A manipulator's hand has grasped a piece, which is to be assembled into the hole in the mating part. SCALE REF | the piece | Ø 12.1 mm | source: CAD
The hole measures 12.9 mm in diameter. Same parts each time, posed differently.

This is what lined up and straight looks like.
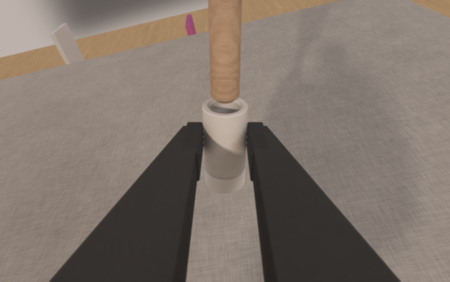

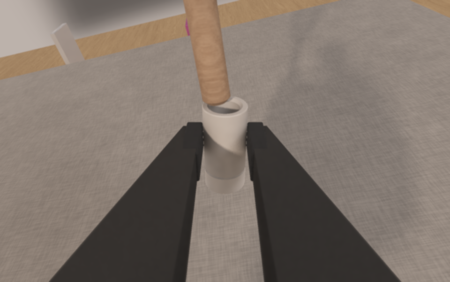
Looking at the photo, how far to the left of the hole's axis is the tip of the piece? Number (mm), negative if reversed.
+3.3
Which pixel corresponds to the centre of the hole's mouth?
(224, 105)

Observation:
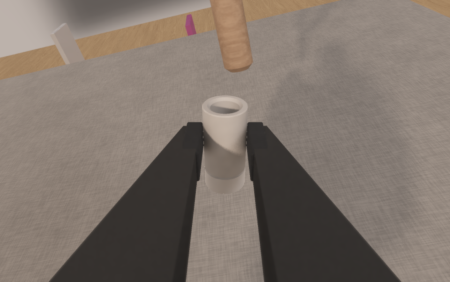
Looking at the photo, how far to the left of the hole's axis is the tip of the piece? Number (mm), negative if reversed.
-5.9
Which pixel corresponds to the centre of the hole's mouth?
(224, 105)

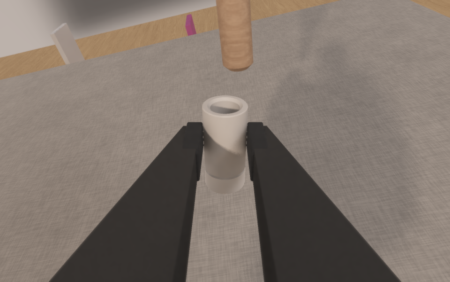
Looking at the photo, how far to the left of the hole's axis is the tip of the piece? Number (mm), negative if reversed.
-5.3
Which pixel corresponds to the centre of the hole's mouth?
(224, 105)

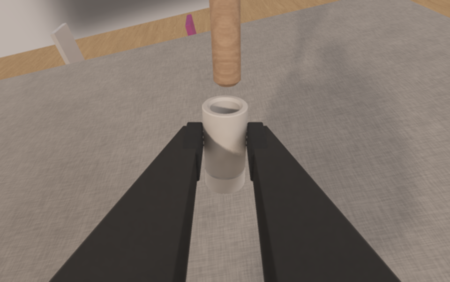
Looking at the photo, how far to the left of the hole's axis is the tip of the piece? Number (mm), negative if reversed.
-1.0
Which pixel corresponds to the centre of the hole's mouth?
(224, 105)

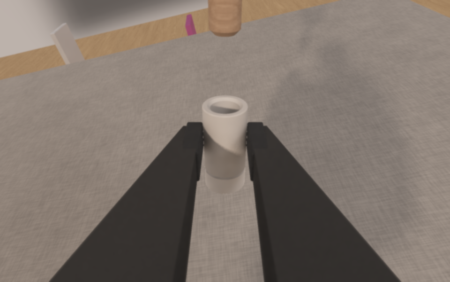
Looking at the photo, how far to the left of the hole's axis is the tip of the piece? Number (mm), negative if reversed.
0.0
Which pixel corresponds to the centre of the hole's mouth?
(224, 105)

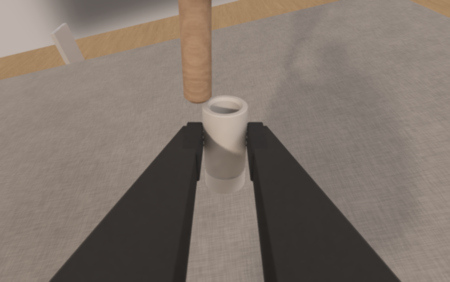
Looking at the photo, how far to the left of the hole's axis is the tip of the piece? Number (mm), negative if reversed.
+11.6
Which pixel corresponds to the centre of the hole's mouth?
(224, 105)

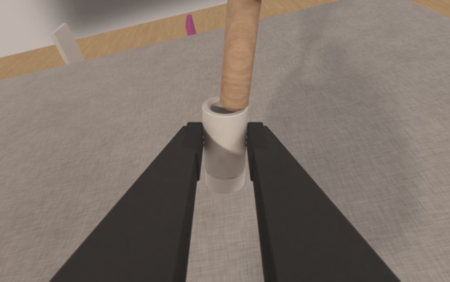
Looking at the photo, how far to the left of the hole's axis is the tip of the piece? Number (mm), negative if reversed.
-3.6
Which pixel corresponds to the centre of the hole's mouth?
(224, 105)
